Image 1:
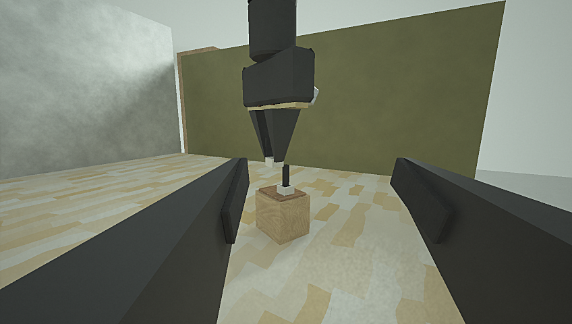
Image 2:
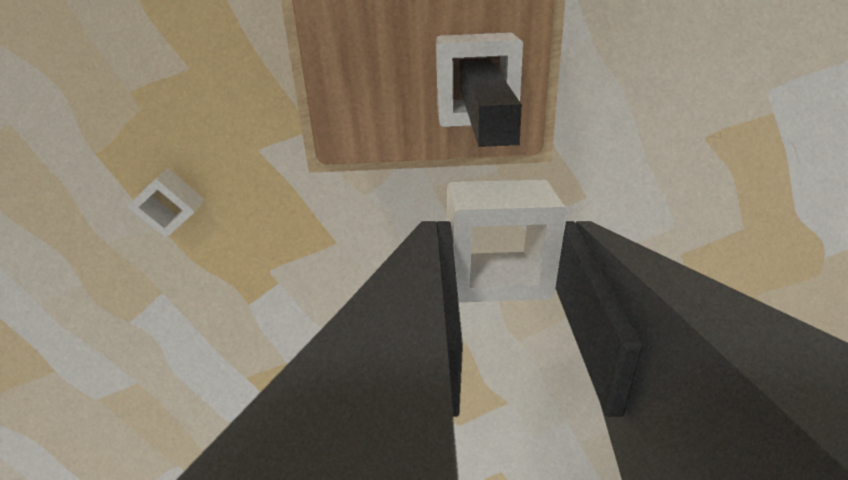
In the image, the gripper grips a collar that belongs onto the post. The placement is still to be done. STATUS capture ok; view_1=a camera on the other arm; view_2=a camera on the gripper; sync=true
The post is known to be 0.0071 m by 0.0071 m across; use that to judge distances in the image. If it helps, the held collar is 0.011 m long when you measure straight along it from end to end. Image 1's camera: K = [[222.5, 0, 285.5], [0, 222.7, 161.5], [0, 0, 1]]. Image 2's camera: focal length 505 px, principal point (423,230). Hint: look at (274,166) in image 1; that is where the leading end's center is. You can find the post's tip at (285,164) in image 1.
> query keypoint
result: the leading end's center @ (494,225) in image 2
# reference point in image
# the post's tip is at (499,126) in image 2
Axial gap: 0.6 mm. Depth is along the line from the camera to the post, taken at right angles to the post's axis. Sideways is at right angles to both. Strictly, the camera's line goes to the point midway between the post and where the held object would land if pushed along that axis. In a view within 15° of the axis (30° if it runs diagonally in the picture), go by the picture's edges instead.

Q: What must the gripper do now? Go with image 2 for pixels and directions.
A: Swing the collar's rear end 2 degrees left, pivoting on its leading end. Turn it 2 degrees counterclockwise, as seen from its rear end. Shift the collar 7 mm right and 17 mm toward the camera. Then slide it straight on.
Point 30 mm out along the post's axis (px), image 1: (285,143)
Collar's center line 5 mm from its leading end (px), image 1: (274,162)
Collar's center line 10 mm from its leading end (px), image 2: (505,253)
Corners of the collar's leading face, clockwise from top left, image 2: (447,181), (548,178), (537,264), (445,267)
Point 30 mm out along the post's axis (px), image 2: (537,204)
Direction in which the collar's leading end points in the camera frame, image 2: [-0.06, -0.49, 0.87]
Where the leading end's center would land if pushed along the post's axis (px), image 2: (494,223)
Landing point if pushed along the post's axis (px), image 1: (274,166)
